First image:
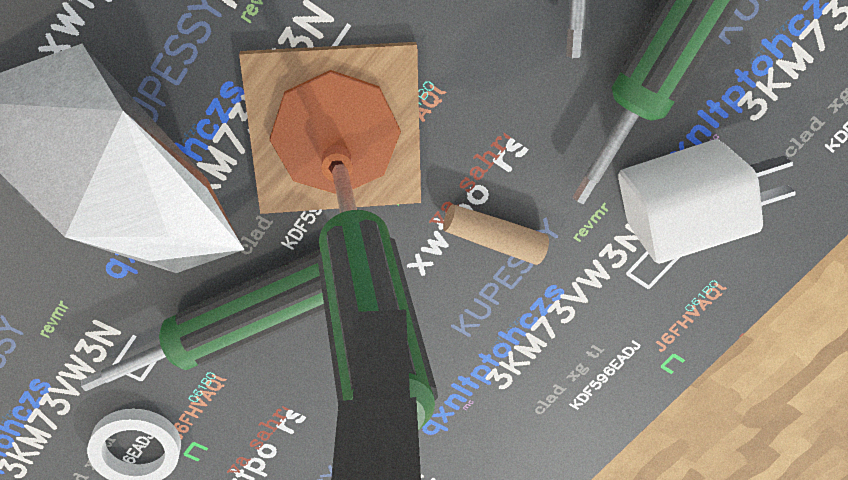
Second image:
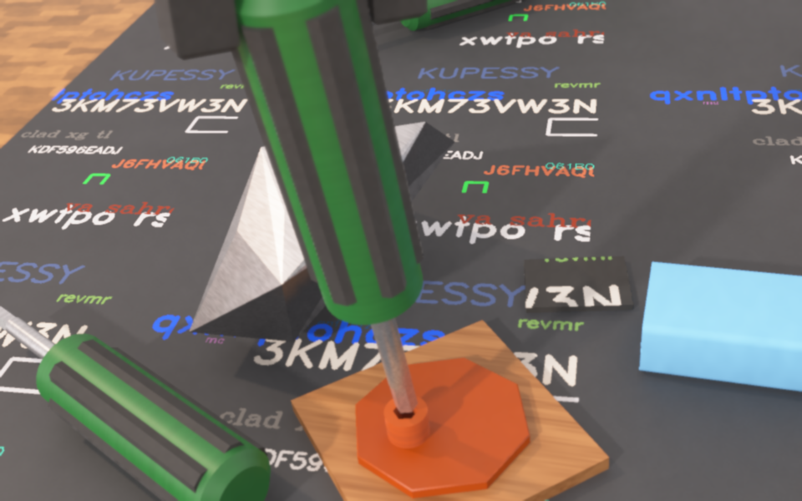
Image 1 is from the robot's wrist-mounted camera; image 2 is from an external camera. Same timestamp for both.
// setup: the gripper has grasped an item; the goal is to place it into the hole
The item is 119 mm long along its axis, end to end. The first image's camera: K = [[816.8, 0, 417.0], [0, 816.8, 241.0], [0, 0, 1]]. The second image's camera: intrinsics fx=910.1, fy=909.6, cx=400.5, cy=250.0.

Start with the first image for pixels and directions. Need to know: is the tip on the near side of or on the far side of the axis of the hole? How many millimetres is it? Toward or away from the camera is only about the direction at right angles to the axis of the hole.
0 mm

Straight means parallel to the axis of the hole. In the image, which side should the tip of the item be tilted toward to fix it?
Right

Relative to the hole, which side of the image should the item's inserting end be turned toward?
Right

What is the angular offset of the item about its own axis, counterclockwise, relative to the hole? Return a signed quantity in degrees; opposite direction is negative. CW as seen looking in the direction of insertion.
0

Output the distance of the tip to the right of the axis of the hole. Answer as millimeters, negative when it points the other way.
1

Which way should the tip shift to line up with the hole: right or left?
Left

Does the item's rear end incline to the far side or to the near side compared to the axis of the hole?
Far side

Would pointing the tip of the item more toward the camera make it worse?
Yes
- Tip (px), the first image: (339, 170)
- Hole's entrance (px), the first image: (337, 167)
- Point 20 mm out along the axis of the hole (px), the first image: (338, 191)
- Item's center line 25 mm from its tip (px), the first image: (347, 208)
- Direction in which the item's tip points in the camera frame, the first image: [-0.18, -0.57, 0.80]
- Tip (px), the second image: (406, 405)
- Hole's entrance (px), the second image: (405, 410)
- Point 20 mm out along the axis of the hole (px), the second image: (397, 352)
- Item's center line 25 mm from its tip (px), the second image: (388, 340)
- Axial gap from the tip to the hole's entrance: 3 mm
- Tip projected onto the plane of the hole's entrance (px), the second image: (407, 412)
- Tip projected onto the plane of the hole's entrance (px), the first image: (339, 167)

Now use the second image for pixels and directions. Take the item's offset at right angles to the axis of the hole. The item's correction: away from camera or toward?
Away from the camera.
